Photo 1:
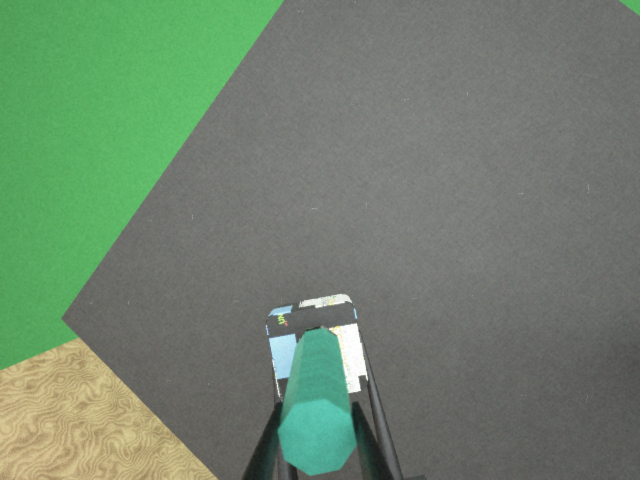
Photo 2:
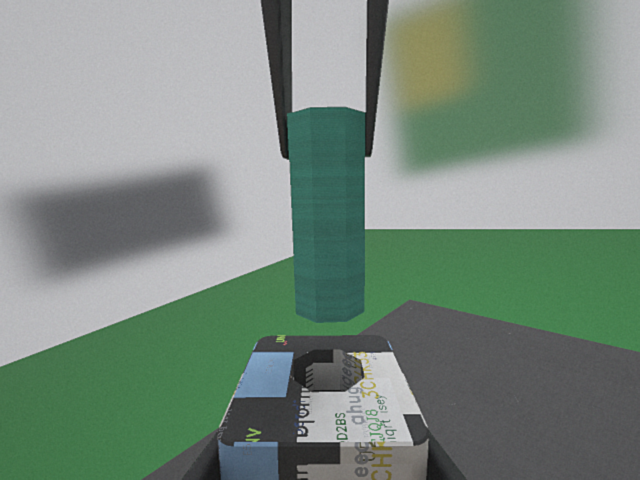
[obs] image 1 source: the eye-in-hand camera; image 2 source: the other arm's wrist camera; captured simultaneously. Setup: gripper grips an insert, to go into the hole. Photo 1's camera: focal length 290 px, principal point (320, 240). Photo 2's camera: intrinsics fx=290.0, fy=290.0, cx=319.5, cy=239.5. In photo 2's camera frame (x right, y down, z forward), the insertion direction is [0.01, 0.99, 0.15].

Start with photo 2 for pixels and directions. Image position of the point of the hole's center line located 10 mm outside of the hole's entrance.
(327, 341)
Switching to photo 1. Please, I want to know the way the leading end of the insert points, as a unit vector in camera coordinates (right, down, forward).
[0.00, -0.04, 1.00]
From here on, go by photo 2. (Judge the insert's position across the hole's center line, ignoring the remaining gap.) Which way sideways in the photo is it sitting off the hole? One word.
right
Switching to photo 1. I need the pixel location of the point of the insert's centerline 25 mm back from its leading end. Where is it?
(318, 374)
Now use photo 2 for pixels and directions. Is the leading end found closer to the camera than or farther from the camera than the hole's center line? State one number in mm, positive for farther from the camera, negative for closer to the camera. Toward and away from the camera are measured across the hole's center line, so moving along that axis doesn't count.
5.7
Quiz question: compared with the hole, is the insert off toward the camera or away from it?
Away from it
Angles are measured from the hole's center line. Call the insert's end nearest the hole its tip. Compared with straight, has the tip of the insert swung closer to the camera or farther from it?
farther
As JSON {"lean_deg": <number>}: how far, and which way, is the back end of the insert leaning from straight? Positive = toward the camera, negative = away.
{"lean_deg": 2}
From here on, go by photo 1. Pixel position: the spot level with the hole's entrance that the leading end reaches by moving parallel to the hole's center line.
(318, 337)
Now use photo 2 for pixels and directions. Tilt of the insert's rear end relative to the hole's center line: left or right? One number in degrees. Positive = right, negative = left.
-1
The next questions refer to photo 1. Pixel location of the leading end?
(318, 350)
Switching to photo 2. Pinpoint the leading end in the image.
(329, 307)
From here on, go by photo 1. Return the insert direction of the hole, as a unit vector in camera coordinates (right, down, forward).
[-0.01, -0.01, 1.00]
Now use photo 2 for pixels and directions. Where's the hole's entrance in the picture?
(327, 368)
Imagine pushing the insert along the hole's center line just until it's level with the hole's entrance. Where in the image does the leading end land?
(329, 359)
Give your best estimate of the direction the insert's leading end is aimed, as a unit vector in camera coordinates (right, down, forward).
[0.03, 0.98, 0.18]
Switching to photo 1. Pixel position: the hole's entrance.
(318, 347)
